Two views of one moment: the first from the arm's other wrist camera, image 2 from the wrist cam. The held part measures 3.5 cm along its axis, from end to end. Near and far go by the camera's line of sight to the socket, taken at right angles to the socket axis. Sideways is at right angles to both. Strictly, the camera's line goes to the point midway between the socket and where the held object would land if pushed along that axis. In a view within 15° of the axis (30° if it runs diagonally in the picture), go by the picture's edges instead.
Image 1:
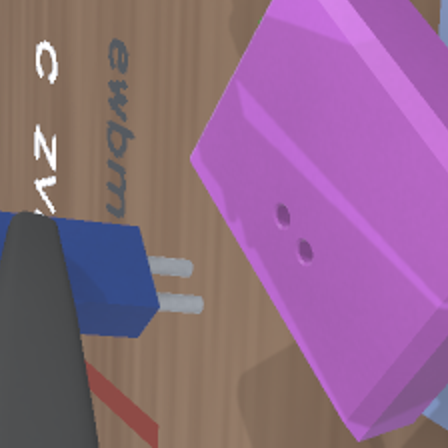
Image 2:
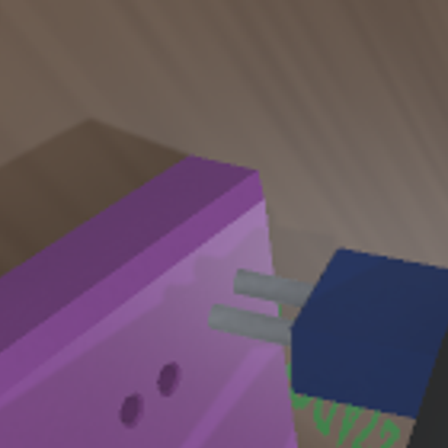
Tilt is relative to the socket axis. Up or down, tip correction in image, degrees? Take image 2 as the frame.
Up 4°
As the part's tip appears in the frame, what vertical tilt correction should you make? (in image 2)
Tip tilted up
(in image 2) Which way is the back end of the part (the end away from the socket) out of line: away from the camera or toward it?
Away from the camera
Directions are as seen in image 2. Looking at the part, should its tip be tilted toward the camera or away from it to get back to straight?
away
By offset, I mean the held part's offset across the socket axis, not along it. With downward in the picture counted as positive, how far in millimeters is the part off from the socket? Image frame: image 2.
-9.4 mm
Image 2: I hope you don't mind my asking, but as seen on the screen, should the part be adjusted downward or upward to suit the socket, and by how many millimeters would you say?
Downward, 9.4 mm
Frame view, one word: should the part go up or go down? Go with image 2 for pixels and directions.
down
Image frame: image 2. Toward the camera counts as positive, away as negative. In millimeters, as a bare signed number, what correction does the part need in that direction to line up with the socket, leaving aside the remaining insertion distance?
-5.7
